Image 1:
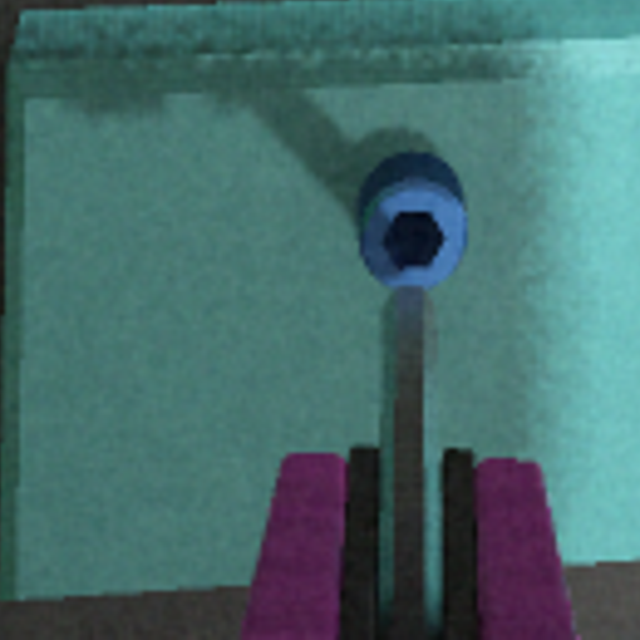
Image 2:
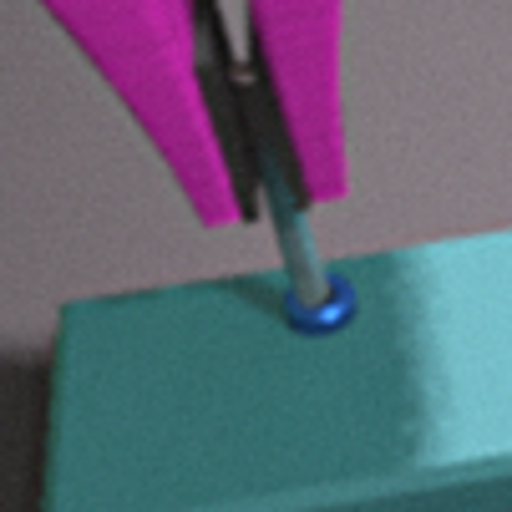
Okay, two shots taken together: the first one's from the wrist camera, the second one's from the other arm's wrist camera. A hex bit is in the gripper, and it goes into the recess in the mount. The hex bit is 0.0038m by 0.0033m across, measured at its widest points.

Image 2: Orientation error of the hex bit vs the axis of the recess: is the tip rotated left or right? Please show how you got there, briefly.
Tip at [312, 296]
30 mm back along its center line: [251, 96]
If it were straight, that would be at [273, 82]
The difference has a component of 23.4 px left
At about 9.85 px/mm, that's 23.4 / 9.85 = 2.4 mm
Its tail end leans asin(2.4 / 30) = 5° that way, so its tip points right
=> right

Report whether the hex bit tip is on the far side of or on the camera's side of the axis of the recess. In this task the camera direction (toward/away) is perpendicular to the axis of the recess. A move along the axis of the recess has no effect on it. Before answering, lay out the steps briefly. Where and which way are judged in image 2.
Image 2: tip at [312, 296], recess at [318, 293]
Image 1: tip at [409, 304], recess at [413, 240]
Let g be the gap along the axis, d the offset away from image 2's camera, and s the offset to the right in image 2
s ≈ -0.6 mm
In image 2 it looks -0.2 mm out along the axis: 0.76 g + 0.65 d = -0.2
In image 1 it looks 3.3 mm out along the axis: 0.65 g - 0.76 d + 0.02 s = 3.3
Solving: g = 2.0 mm, d = -2.6 mm
=> camera's side

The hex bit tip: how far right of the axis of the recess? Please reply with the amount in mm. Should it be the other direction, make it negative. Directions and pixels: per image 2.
-0.6

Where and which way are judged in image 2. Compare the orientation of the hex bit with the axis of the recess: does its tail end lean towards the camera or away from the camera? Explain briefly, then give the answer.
If it were straight, the hex bit would be seen about 49° from end-on
It's seen about 46° from end-on
Its tail end leans 49 - 46 = 3° towards the camera, so its tip points away from the camera
=> towards
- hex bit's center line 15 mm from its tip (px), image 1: [408, 541]
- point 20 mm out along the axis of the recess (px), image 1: [439, 532]
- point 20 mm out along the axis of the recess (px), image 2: [292, 156]
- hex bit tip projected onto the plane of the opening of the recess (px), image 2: [315, 310]
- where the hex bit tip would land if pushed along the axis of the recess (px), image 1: [407, 278]

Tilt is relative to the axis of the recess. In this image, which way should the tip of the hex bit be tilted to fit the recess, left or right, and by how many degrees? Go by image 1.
Left, 5 degrees

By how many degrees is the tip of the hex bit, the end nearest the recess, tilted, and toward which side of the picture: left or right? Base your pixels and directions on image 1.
5° to the right
